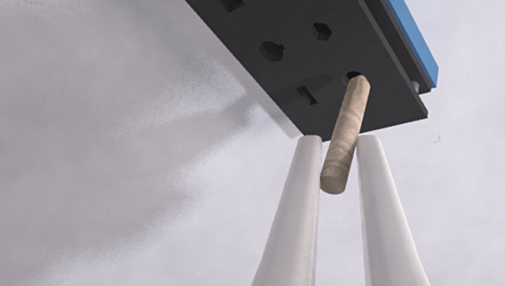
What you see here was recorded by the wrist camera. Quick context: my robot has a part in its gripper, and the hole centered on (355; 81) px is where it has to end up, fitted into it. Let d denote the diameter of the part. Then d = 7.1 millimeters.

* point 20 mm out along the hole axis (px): (342,120)
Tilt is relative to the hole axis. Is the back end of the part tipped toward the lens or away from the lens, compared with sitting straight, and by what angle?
Toward the lens, 7°
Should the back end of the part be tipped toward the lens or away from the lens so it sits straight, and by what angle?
Away from the lens, 7°
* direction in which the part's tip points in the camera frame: [0.18, -0.66, 0.72]
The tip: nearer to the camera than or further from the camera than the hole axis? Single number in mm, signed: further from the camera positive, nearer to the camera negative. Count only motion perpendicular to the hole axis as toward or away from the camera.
-11.5
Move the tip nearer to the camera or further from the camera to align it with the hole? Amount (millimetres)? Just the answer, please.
further, 11.5 mm
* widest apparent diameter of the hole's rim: 23 px
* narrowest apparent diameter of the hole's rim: 17 px
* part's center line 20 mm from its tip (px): (350,117)
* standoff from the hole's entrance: 10.1 mm
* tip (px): (361,78)
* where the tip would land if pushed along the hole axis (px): (366,59)
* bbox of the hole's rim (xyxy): [343, 72, 366, 89]
